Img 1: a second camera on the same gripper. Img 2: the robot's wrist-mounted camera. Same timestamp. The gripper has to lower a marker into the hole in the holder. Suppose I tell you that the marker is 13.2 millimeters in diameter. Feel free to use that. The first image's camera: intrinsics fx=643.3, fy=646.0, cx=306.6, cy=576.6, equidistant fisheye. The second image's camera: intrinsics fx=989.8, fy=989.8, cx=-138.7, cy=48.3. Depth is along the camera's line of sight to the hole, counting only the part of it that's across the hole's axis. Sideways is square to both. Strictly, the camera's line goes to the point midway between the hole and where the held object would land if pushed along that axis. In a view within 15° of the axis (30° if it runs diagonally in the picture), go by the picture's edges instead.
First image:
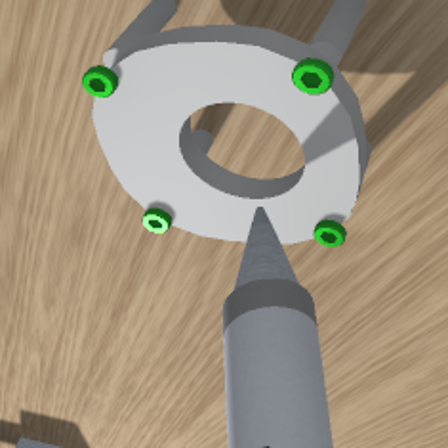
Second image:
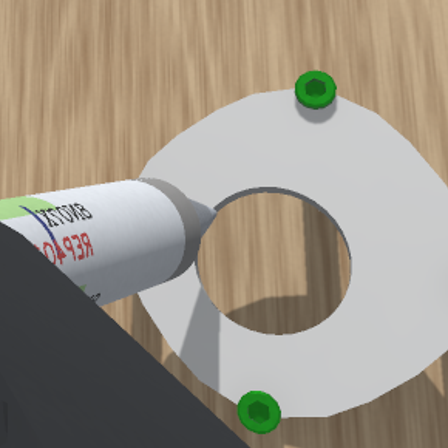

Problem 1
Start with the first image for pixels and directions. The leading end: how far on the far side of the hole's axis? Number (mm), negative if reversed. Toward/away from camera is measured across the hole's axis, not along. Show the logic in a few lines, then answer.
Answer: Leading end at [260, 209], hole at [240, 153]
Gap along the axis ≈ 4.0 mm
Pushed straight in, it lands at [266, 193]
Its miss has a component of 27.7 px away from the camera
Scale that way ≈ 4.15 px/mm
Offset = 27.7 / 4.15 = 6.7 mm
=> 6.7
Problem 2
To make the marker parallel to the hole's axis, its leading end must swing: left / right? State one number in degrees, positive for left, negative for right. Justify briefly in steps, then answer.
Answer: Leading end at [260, 209]
30 mm back along its center line: [271, 347]
If it were straight, that would be at [200, 354]
The difference has a component of 60.3 px right
At about 7.05 px/mm, that's 60.3 / 7.05 = 8.6 mm
Its tail end leans asin(8.6 / 30) = 17° that way, so its leading end points left
=> -17
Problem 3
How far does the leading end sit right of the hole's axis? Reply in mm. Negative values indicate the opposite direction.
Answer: 6.8
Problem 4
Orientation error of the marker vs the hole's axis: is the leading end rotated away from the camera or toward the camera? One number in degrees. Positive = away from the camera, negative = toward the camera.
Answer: 12
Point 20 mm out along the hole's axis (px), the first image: [198, 239]
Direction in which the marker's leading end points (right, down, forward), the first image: [-0.09, -0.95, 0.29]
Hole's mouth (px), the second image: [270, 259]
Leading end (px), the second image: [212, 213]
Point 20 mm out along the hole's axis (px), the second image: [265, 243]
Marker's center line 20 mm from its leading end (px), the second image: [158, 227]
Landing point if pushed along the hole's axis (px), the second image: [214, 217]
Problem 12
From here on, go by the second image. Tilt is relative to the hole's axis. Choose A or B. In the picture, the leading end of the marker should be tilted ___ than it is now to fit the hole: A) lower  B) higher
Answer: A
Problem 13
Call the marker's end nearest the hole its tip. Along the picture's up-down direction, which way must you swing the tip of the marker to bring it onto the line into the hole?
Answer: Downward
